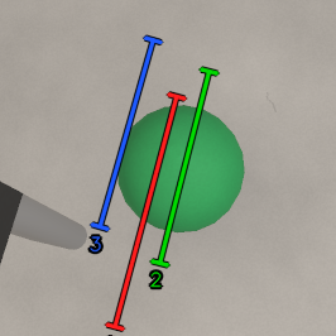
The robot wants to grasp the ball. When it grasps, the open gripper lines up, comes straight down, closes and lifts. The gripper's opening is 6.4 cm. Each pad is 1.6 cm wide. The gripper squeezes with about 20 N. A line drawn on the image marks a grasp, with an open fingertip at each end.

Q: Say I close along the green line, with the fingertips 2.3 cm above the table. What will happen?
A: It's held firmly, and lifts cleanly.
